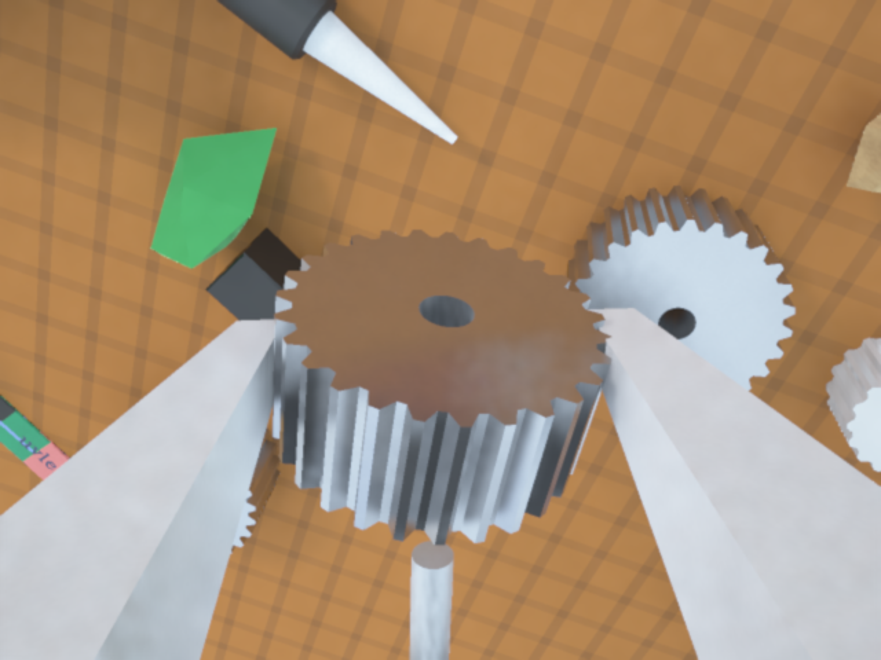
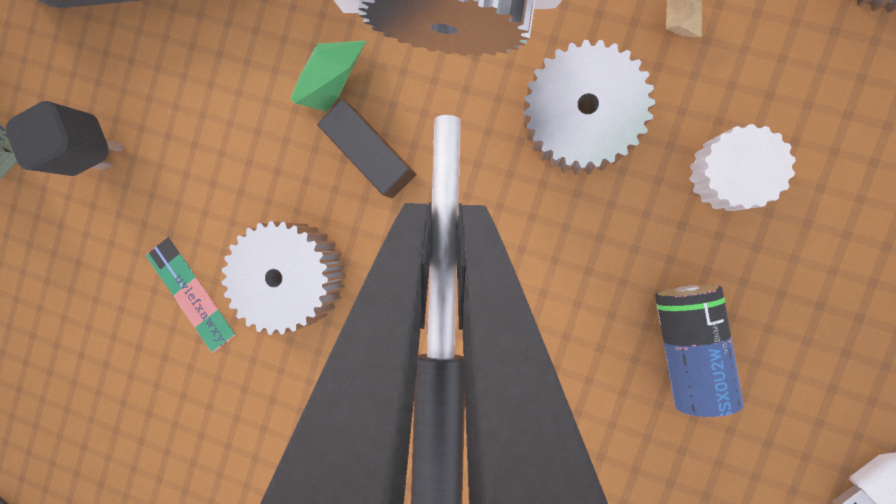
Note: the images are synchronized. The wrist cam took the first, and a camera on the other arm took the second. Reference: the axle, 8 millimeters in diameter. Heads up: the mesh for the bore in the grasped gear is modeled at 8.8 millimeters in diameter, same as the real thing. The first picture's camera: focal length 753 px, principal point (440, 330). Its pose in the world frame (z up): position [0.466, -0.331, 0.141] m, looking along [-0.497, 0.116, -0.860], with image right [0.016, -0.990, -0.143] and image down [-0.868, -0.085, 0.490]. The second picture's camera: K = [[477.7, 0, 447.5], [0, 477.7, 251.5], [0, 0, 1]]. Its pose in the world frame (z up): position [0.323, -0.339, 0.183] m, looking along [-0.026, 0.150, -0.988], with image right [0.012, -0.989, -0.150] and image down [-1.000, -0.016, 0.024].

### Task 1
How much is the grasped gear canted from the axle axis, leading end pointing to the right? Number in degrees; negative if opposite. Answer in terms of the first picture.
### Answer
-6.6

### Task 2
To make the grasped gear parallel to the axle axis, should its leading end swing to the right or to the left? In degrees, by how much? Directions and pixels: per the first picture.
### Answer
right, 6.6°

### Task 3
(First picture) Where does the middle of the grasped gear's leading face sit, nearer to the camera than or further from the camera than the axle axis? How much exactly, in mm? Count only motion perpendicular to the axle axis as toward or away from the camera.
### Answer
further, 0.3 mm

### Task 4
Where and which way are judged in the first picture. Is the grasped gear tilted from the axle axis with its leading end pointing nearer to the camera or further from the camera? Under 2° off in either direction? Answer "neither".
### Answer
further
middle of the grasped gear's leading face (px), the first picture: (426, 422)
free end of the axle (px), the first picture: (432, 554)
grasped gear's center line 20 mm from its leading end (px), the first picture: (443, 329)
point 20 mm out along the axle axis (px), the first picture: (435, 465)
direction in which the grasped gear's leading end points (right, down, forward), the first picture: [-0.14, 0.81, 0.57]
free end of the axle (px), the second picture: (447, 119)
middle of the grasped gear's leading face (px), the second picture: (444, 29)
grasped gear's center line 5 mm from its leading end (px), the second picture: (446, 12)
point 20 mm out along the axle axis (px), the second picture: (449, 56)
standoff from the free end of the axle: 28.8 mm
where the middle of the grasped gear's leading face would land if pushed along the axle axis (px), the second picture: (441, 120)
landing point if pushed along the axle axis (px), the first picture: (423, 553)

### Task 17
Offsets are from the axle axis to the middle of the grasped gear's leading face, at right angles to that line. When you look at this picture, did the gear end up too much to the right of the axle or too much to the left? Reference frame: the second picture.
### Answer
left

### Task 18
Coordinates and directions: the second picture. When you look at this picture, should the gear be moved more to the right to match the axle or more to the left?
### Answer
right
